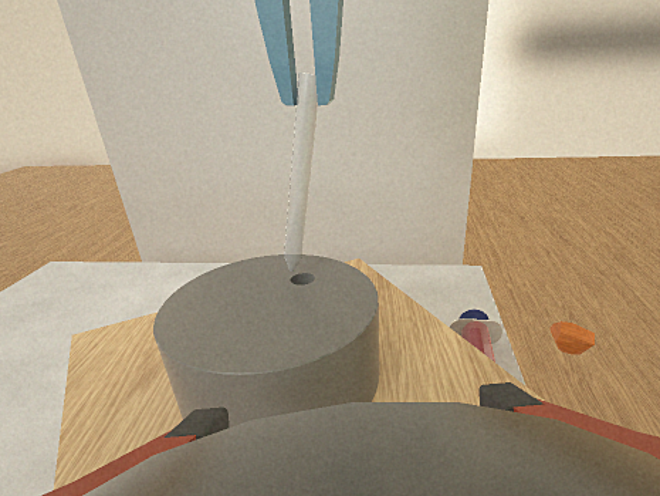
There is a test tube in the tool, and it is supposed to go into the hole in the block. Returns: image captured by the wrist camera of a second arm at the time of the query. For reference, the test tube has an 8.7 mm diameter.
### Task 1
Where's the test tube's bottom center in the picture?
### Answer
(291, 270)
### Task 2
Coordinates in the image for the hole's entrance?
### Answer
(302, 278)
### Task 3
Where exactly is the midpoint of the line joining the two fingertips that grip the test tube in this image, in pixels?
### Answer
(308, 104)
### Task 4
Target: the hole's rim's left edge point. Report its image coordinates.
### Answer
(290, 280)
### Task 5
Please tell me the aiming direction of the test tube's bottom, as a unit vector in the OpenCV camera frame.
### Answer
[-0.15, 0.88, 0.46]
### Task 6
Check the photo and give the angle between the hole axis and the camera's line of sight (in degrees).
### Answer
62
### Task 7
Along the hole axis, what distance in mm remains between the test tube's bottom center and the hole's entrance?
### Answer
5.5 mm
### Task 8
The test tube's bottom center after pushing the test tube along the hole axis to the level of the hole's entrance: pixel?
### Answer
(292, 280)
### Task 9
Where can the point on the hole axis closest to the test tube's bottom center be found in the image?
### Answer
(301, 269)
